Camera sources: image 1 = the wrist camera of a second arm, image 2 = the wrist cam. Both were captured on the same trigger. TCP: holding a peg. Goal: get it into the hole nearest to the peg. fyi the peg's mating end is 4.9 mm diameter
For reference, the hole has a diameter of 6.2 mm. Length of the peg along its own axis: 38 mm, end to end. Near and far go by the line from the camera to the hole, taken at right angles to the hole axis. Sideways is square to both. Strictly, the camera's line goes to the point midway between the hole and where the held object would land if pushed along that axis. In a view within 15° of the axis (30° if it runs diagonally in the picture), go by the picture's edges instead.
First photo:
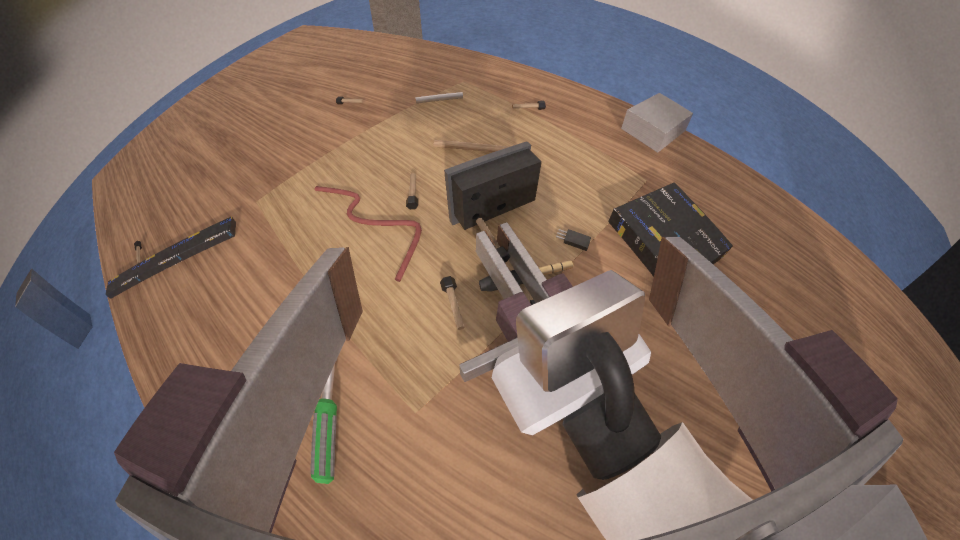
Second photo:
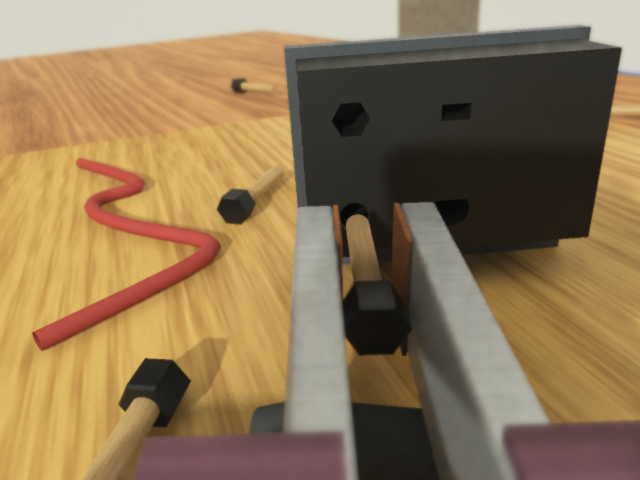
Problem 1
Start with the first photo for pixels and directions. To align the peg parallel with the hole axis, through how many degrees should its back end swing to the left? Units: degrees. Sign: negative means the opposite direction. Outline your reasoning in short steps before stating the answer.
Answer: Tip at [479, 220]
30 mm back along its center line: [498, 251]
If it were straight, that would be at [500, 250]
The difference has a component of 1.9 px to the left
At about 1.47 px/mm, that's 1.9 / 1.47 = 1.3 mm
Its back end leans asin(1.3 / 30) = 2° that way, so its tip points to the right
So: -2
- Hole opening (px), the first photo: [476, 216]
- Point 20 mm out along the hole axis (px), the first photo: [489, 235]
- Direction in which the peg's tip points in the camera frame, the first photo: [-0.45, -0.75, 0.48]
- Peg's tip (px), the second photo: [357, 225]
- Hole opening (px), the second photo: [354, 217]
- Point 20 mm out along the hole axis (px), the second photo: [367, 260]
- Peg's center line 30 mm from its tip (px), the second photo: [371, 303]
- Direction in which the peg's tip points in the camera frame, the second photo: [-0.01, -0.45, 0.89]
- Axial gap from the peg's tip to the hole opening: 3.9 mm
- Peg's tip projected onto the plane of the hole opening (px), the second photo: [355, 217]
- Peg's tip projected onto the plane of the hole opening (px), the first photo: [476, 216]

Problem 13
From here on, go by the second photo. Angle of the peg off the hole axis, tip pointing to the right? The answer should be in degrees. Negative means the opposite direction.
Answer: 3
